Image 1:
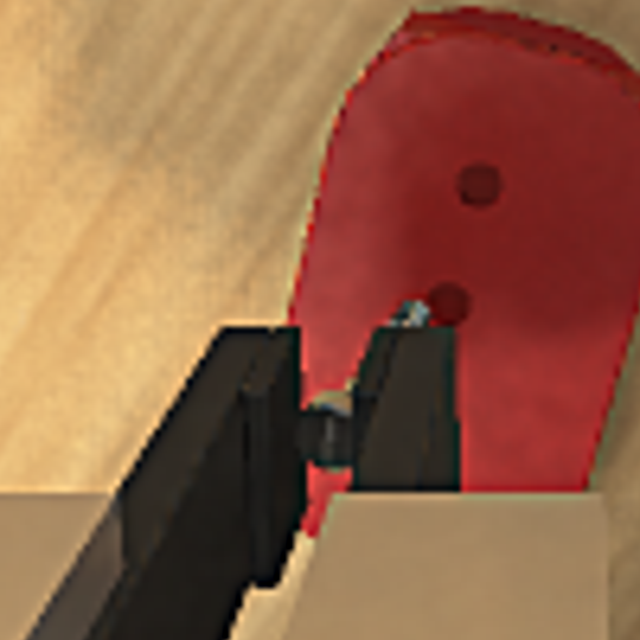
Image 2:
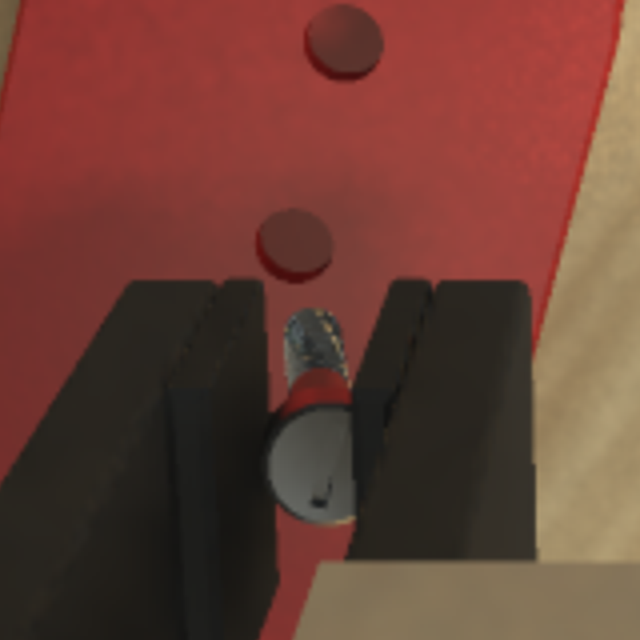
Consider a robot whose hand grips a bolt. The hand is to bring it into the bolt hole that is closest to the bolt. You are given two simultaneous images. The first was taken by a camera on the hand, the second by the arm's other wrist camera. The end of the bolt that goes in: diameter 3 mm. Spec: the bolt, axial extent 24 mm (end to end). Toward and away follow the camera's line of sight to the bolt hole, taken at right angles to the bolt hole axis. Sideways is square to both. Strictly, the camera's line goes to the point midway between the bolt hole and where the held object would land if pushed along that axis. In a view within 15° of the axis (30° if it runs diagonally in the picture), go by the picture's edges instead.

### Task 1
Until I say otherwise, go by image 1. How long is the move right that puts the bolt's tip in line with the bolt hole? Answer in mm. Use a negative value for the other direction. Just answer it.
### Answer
2.6
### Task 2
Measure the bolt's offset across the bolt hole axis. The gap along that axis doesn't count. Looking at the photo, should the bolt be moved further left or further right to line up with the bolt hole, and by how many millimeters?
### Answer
Further right, 2.6 mm
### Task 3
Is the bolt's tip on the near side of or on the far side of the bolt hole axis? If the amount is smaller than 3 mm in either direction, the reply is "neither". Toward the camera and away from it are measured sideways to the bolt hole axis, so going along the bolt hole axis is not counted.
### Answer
neither
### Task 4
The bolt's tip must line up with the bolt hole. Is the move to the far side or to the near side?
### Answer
Far side
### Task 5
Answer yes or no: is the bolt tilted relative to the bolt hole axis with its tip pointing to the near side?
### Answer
Yes
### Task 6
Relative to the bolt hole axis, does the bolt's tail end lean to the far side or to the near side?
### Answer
Far side
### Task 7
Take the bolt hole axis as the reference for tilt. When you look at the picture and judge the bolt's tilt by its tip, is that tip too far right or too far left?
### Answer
The tip is too far right.
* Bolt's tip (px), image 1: (415, 314)
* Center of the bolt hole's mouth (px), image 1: (448, 305)
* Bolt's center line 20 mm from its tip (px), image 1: (346, 416)
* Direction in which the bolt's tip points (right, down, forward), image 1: [0.17, -0.37, 0.91]
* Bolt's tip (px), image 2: (312, 333)
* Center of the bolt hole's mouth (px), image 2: (294, 246)
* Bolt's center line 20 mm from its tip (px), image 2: (325, 440)
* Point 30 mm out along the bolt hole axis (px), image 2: (194, 450)
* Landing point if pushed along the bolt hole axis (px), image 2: (335, 280)
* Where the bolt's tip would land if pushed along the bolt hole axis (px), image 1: (424, 284)
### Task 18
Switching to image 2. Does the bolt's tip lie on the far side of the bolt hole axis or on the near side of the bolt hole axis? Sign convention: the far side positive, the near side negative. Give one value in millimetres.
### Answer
0.8
